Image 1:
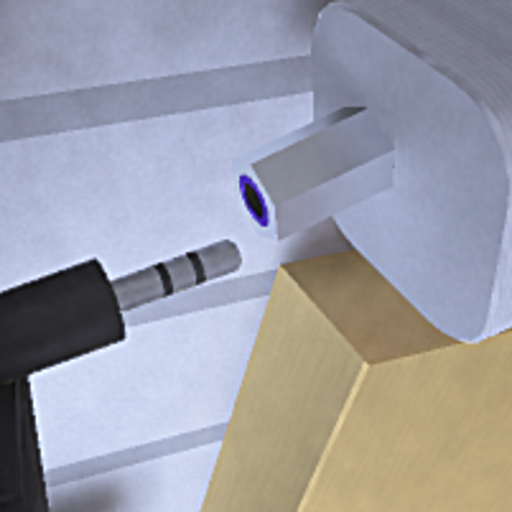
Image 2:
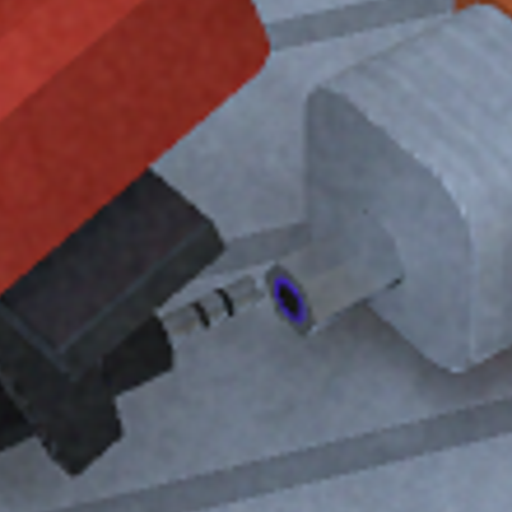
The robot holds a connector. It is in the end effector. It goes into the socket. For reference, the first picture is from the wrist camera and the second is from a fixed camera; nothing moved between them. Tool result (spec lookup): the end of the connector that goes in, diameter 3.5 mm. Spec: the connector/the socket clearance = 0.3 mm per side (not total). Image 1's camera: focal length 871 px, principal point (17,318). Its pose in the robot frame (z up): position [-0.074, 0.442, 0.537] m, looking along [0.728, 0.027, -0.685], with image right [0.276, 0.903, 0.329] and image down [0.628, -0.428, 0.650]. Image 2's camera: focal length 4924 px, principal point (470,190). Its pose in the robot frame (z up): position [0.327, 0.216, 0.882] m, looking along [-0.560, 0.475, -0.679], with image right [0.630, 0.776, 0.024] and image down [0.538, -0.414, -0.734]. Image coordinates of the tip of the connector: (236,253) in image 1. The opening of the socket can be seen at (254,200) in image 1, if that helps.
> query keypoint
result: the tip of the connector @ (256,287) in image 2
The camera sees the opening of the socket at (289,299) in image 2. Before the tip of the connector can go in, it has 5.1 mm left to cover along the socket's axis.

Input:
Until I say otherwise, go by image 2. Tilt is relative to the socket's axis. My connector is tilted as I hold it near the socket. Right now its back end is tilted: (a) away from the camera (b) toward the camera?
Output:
a
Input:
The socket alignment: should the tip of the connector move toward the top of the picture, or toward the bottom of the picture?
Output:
down
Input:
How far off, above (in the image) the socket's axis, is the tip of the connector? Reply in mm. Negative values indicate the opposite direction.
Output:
3.1
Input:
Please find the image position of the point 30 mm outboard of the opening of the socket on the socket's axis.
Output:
(84,409)
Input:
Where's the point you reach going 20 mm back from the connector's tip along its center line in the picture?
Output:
(111,357)
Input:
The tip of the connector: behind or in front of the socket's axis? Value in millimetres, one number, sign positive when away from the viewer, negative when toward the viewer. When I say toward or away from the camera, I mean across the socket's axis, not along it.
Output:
-4.3
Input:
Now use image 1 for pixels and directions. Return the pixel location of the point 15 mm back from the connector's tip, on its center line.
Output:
(99,302)
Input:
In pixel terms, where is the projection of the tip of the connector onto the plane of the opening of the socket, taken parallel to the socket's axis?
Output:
(280,231)
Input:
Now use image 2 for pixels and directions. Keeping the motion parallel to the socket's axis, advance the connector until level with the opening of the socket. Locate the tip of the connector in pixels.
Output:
(291,269)
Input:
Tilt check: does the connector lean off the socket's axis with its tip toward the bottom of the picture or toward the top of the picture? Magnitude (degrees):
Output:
2° down
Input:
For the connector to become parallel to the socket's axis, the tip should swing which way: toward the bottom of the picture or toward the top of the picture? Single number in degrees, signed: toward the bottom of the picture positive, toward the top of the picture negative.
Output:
-2
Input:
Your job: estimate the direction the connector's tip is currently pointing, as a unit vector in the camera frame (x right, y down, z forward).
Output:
[0.83, -0.40, 0.39]
